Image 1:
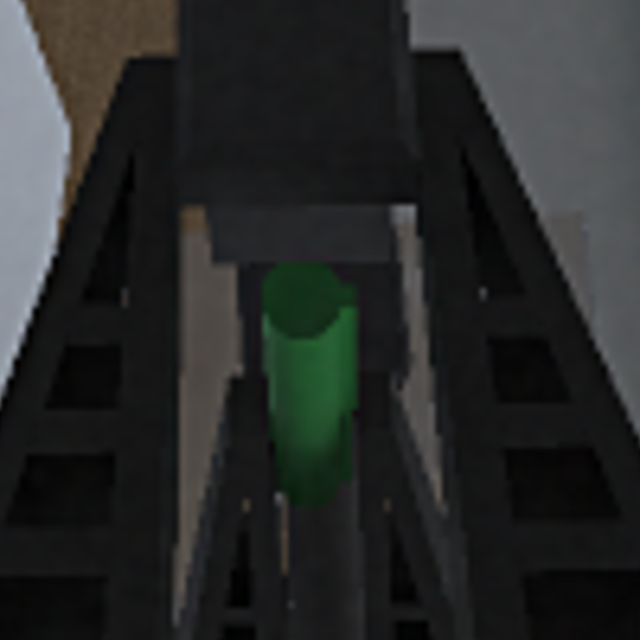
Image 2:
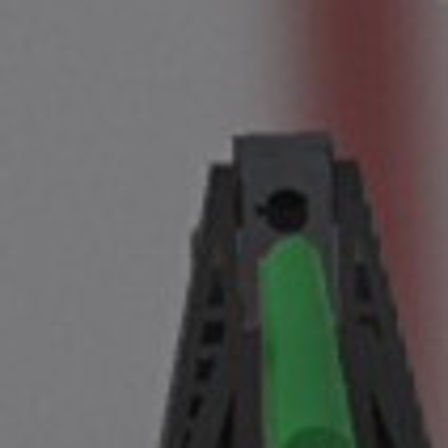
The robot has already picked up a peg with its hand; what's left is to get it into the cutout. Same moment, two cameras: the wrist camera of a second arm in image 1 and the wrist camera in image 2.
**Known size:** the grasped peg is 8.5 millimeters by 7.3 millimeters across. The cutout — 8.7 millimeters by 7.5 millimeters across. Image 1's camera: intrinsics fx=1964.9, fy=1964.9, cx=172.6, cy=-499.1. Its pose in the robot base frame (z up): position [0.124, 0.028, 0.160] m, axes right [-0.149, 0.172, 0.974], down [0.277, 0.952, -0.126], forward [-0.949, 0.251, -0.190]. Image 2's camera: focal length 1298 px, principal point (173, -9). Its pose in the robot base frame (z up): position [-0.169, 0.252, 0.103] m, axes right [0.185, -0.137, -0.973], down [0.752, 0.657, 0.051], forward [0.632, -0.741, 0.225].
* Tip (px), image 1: (301, 297)
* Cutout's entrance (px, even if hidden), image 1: (298, 190)
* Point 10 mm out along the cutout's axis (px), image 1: (300, 236)
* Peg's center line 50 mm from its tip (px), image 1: (307, 455)
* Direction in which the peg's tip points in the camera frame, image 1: [-0.06, -0.65, -0.76]
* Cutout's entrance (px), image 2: (287, 211)
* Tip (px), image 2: (294, 263)
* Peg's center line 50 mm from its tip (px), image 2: (313, 427)
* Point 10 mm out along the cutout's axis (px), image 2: (289, 230)
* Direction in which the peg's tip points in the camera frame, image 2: [0.05, -0.12, 0.99]
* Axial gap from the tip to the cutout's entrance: 24.7 mm
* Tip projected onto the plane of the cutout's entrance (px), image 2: (288, 211)
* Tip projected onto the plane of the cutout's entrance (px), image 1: (297, 191)
